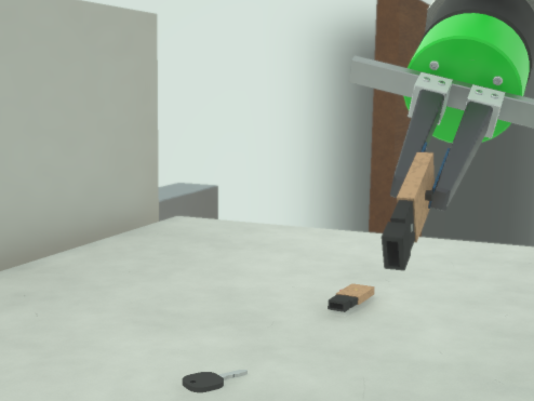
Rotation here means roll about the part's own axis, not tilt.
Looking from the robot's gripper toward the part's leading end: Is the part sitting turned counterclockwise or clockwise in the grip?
Clockwise
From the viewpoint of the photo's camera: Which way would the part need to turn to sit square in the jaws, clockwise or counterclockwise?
Clockwise
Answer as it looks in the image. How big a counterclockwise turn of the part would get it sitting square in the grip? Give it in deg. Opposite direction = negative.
-14
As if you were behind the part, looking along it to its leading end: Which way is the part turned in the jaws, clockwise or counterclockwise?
Clockwise
